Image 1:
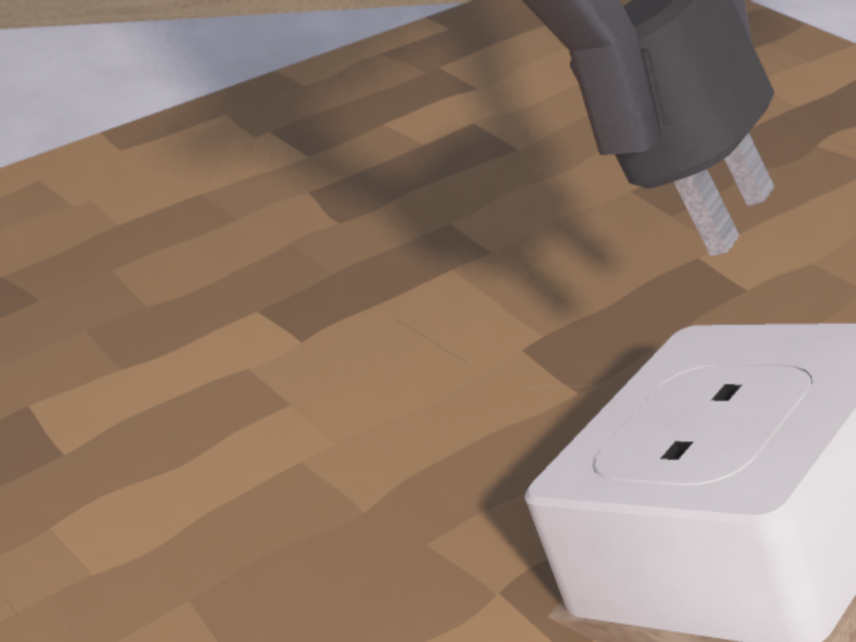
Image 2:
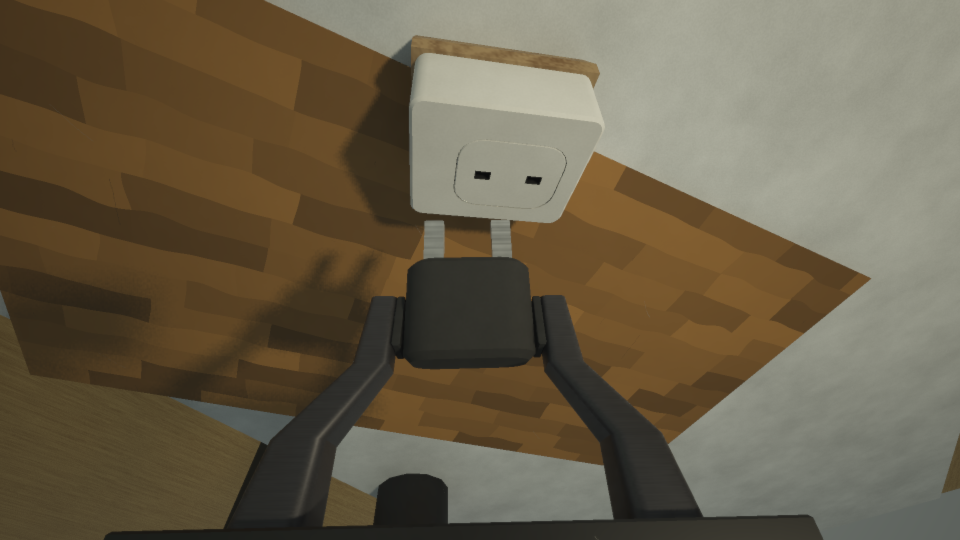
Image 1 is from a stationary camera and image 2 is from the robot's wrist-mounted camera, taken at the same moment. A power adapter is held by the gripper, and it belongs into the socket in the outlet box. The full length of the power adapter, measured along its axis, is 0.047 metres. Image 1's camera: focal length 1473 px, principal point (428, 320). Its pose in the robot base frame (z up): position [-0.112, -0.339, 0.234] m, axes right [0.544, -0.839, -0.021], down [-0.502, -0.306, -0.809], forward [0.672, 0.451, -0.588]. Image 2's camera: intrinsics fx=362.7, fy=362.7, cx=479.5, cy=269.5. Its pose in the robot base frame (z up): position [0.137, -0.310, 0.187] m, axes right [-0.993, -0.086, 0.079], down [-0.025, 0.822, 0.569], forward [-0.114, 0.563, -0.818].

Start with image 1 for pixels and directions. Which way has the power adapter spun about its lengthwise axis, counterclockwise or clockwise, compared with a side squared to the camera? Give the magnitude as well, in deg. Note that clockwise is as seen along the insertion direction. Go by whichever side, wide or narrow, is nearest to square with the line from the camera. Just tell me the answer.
28° clockwise

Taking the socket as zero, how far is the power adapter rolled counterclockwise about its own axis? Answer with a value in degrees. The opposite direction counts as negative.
7

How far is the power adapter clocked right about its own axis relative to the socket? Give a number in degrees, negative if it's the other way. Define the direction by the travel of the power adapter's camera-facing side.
7

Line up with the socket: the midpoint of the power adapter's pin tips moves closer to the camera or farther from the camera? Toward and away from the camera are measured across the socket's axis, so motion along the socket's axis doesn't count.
closer

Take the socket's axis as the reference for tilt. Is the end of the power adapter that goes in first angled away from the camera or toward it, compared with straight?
toward

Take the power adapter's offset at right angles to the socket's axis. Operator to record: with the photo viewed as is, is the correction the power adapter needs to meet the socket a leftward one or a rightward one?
Leftward

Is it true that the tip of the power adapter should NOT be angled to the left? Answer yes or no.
no

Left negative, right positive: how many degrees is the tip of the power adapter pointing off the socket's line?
9°
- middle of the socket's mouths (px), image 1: (702, 420)
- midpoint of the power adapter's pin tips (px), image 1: (744, 221)
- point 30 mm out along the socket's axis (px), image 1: (660, 290)
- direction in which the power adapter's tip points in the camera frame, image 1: [0.47, 0.84, 0.26]
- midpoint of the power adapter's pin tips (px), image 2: (467, 222)
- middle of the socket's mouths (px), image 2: (508, 178)
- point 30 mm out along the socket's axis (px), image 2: (513, 234)
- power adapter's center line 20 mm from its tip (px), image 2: (468, 277)
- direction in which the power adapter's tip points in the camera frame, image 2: [-0.03, -0.92, 0.38]
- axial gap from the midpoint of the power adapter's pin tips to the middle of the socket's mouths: 34.9 mm
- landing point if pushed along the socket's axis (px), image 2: (467, 153)
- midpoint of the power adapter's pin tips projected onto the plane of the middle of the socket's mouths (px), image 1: (788, 373)

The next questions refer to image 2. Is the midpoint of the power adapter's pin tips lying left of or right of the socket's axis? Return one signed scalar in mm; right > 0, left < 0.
-16.2
